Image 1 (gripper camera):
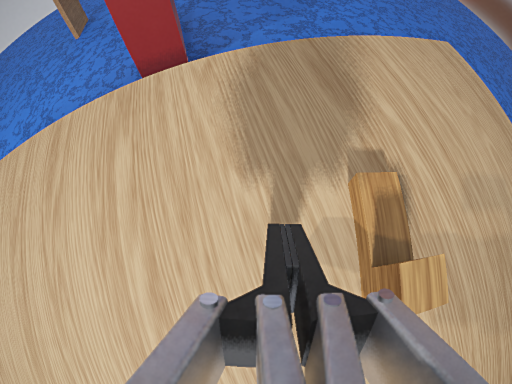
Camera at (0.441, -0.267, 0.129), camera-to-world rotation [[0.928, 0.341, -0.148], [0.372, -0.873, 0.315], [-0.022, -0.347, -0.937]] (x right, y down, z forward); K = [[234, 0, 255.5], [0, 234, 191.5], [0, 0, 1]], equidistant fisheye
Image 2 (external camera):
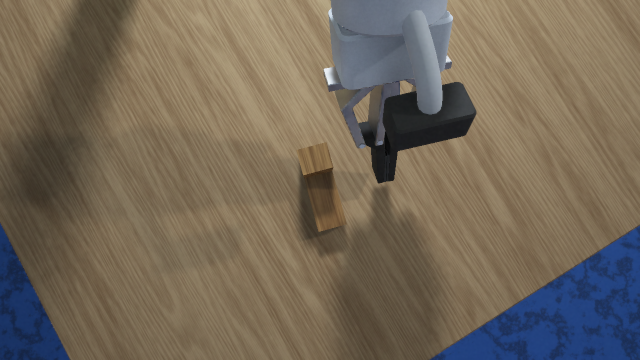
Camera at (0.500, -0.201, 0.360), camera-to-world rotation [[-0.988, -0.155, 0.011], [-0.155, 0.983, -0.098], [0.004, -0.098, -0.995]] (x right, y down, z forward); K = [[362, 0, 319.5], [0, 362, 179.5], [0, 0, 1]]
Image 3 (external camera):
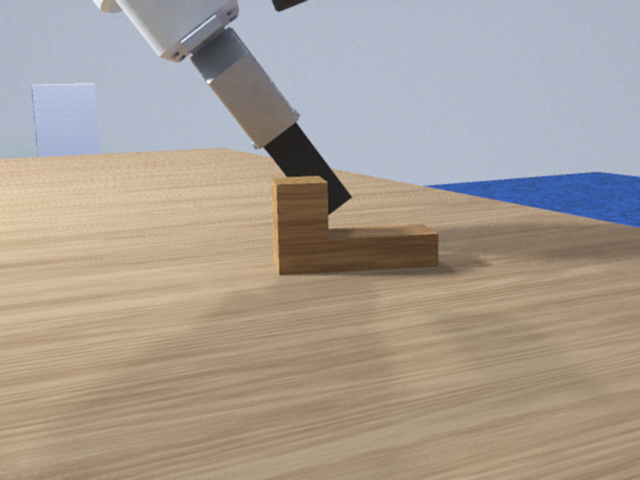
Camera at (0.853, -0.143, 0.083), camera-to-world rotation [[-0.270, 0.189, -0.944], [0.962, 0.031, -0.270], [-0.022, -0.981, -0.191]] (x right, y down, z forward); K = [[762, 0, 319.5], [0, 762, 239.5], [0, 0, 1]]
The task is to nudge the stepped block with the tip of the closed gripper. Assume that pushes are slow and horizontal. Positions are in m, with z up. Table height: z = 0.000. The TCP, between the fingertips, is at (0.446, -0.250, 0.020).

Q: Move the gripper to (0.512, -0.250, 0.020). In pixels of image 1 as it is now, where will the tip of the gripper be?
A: (400, 284)

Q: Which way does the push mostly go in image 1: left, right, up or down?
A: right

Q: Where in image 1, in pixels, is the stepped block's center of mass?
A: (391, 253)

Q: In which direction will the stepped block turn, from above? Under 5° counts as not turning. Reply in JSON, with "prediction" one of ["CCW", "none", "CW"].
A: {"prediction": "CCW"}

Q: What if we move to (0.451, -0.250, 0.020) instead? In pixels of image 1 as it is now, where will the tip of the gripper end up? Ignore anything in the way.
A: (293, 248)

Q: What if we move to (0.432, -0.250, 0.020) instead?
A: (256, 234)

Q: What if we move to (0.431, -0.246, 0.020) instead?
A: (258, 224)
